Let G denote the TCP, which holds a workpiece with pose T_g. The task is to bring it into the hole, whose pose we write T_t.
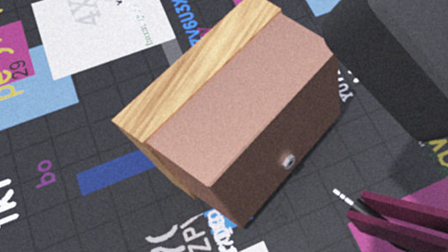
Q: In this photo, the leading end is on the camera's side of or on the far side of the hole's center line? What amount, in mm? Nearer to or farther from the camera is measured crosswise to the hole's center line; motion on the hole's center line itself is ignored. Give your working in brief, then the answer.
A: Leading end at (333, 190), hole at (290, 163)
Gap along the axis ≈ 34.3 mm
Pushed straight in, it lands at (286, 158)
Its miss has a component of 6.7 px towards the camera
Scale that way ≈ 0.65 px/mm
Offset = 6.7 / 0.65 = 10.3 mm
Answer: Camera's side, 10.3 mm
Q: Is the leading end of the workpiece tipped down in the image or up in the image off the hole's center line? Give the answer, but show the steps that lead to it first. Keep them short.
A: Leading end at (333, 190)
20 mm back along its center line: (361, 211)
If it were straight, that would be at (362, 209)
The difference has a component of 1.7 px down in the image
At about 1.78 px/mm, that's 1.7 / 1.78 = 1.0 mm
Its back end leans asin(1.0 / 20) = 3° that way, so its leading end points up in the image
Answer: Up
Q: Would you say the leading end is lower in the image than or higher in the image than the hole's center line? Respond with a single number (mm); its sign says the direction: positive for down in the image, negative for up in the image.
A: -0.9
